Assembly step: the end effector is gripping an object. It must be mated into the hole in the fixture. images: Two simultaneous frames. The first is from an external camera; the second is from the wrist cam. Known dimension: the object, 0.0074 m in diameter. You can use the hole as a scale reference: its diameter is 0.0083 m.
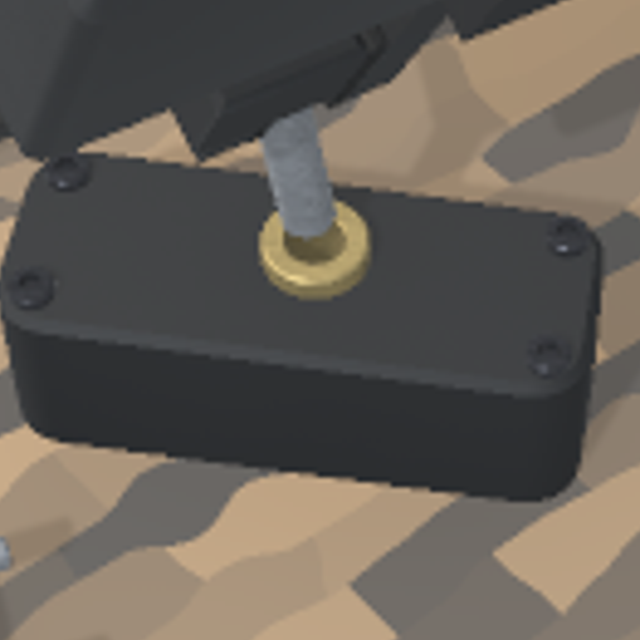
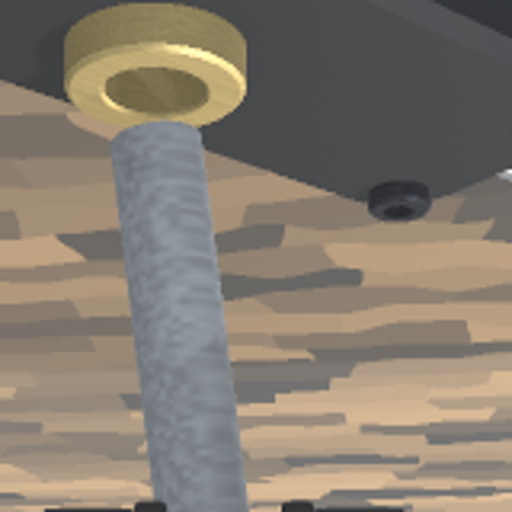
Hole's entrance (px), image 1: (315, 238)
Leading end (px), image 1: (308, 214)
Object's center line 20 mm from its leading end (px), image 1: (285, 125)
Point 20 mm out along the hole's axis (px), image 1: (310, 143)
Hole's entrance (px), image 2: (155, 93)
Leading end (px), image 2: (155, 141)
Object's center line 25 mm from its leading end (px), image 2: (193, 441)
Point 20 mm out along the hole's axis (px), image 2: (154, 336)
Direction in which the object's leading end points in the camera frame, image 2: [-0.12, -0.99, 0.09]
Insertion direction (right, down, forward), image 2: [0.00, -1.00, 0.10]
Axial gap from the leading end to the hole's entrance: 3.3 mm
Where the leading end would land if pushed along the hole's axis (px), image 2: (155, 103)
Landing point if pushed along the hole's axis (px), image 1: (309, 229)
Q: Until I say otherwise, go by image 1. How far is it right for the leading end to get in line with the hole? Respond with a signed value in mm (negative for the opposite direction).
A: 0.7
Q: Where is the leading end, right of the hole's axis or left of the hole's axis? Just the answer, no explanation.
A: Left
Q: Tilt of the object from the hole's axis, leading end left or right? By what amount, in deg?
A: Right, 6°
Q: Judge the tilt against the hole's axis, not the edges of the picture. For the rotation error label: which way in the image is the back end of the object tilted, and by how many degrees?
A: Left, 6°
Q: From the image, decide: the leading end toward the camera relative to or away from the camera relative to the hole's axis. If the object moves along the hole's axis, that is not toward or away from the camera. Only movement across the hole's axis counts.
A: Away
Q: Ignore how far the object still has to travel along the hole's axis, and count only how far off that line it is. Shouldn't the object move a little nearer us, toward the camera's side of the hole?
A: Yes
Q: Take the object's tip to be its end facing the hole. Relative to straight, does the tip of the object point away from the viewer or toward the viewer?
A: away
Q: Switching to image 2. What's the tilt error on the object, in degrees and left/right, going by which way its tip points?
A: 7° left
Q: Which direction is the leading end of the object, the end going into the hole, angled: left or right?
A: left
